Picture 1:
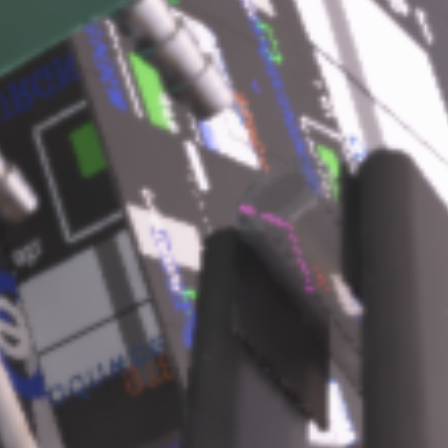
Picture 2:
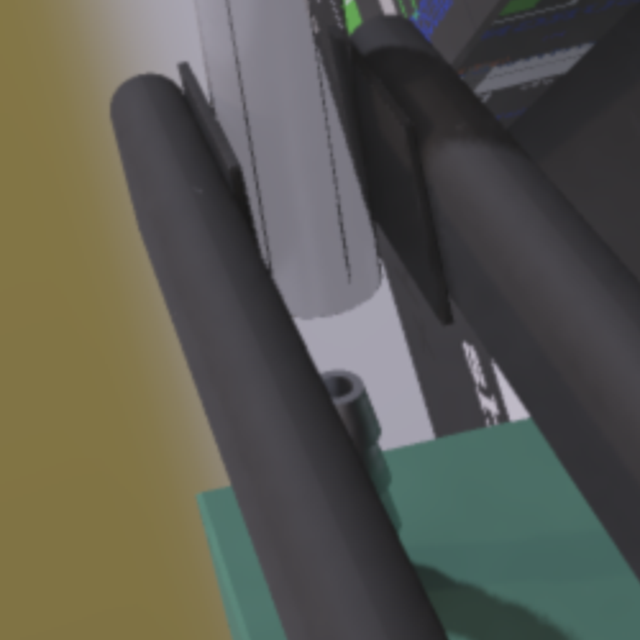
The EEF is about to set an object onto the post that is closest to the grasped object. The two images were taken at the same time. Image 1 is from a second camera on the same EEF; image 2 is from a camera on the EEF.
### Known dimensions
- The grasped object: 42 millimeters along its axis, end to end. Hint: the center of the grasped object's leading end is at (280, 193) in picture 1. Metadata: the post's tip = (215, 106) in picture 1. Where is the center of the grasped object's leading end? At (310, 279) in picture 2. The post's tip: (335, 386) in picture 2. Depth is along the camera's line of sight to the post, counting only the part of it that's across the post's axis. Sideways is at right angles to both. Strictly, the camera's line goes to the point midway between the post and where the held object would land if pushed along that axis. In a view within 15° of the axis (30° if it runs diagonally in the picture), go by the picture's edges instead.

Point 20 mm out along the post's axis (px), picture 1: (323, 243)
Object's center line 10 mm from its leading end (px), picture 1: (328, 261)
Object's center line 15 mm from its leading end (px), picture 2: (285, 117)
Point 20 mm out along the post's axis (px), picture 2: (290, 181)
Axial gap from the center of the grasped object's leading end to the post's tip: 11.5 mm
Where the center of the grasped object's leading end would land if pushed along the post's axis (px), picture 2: (336, 396)
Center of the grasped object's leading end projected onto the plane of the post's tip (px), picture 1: (216, 111)
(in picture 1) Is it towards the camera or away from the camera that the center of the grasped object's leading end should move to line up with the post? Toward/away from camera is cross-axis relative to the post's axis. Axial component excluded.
Away
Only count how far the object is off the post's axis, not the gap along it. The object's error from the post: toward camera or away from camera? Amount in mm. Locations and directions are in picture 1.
Toward camera, 1.3 mm.
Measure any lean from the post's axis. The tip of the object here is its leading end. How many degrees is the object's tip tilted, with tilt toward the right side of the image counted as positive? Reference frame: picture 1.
3°
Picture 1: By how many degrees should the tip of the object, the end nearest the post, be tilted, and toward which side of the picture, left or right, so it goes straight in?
3° to the left
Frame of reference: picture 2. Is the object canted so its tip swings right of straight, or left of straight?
Left
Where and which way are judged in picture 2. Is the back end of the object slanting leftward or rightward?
It slants rightward.
